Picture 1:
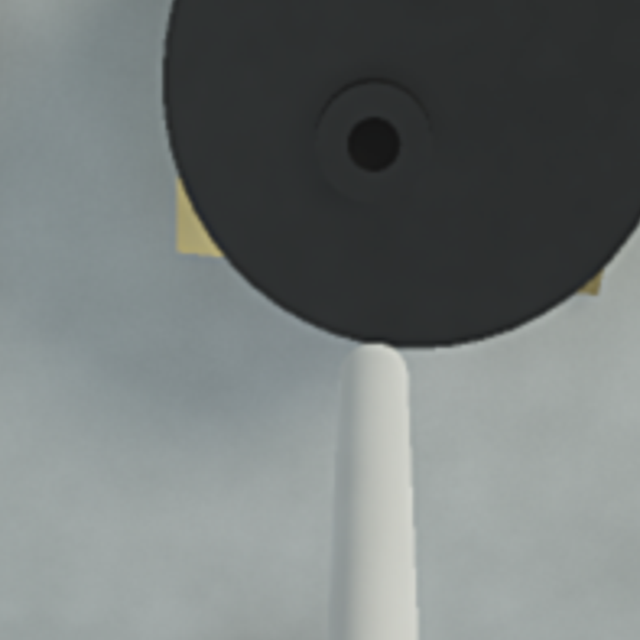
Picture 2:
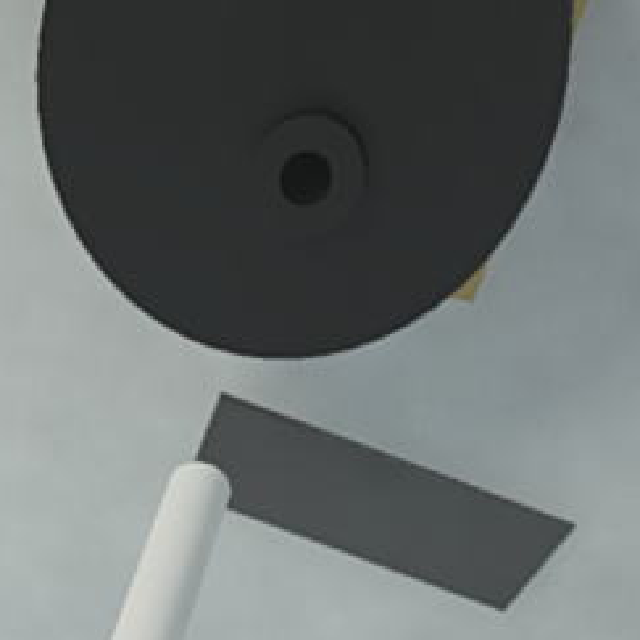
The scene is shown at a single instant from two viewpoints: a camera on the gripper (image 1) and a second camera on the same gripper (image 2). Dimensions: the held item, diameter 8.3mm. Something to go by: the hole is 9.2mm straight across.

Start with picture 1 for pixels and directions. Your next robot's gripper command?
It's lined up and straight, so slide it straight in.
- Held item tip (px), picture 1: [373, 375]
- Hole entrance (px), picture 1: [373, 144]
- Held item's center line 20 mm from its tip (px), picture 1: [372, 459]
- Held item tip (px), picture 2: [199, 488]
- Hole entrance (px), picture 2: [305, 179]
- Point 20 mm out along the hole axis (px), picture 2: [286, 237]
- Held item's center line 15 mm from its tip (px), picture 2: [174, 563]
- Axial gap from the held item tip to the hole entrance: 86.5 mm
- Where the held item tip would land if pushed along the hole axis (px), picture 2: [304, 179]
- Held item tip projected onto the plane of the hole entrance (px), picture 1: [373, 143]

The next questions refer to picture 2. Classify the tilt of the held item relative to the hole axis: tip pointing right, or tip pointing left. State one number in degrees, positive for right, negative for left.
0
